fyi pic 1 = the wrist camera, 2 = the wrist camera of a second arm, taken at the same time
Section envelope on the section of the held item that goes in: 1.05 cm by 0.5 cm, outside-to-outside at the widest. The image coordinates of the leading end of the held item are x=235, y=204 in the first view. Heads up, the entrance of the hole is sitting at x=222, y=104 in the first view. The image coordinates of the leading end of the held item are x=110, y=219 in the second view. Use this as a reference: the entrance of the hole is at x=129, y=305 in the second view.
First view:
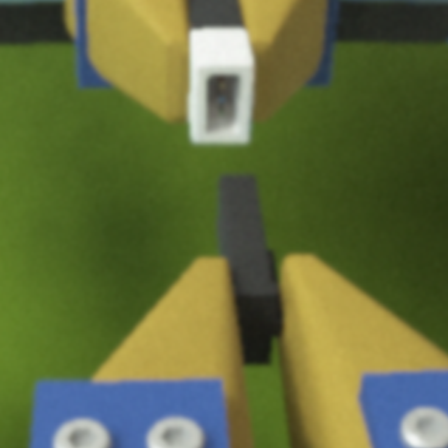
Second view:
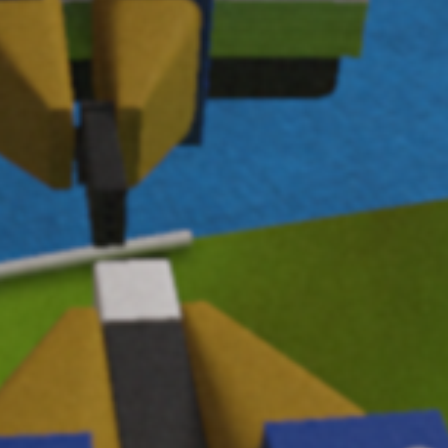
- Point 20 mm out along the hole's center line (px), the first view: x=233, y=179
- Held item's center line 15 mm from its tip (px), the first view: x=245, y=275
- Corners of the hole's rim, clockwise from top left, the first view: x=206, y=74, x=241, y=74, x=238, y=134, x=204, y=134
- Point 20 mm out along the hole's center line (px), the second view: x=113, y=215
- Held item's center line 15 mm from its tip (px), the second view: x=101, y=165
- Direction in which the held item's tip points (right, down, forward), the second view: [0.05, 0.62, -0.78]
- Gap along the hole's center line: 22.4 mm
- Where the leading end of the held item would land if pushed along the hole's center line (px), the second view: x=126, y=321
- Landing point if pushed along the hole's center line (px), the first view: x=223, y=118
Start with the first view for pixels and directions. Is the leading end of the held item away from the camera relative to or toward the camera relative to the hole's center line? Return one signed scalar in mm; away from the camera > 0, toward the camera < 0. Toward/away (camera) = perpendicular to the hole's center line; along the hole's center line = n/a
2.5
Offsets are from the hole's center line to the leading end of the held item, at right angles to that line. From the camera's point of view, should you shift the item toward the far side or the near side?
The near side
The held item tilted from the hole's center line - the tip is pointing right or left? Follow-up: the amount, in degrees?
0.3 deg right
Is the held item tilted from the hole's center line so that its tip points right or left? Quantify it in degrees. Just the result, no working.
0.3 deg right
